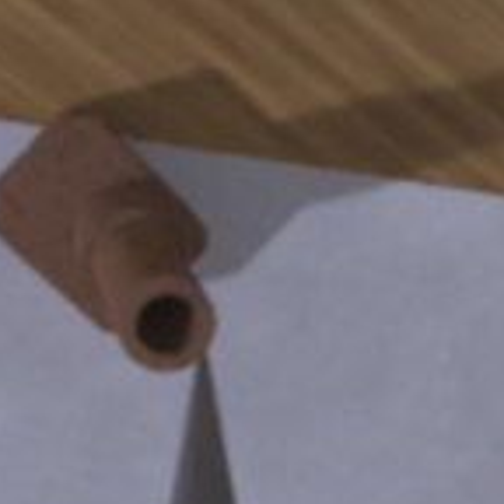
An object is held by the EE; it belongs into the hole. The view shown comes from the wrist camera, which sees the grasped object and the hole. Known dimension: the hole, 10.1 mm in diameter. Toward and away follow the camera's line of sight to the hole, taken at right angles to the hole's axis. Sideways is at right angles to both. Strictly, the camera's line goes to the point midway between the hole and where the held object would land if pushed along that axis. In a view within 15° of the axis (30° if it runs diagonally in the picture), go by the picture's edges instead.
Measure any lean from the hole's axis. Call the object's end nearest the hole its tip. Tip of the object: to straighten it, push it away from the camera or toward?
Away
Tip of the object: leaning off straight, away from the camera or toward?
Toward
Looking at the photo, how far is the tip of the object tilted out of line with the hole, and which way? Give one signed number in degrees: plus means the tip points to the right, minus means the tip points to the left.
13°
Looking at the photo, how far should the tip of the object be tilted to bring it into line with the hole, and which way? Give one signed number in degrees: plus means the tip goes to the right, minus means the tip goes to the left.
-13°
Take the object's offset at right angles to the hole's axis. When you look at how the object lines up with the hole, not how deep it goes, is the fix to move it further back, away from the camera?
Yes
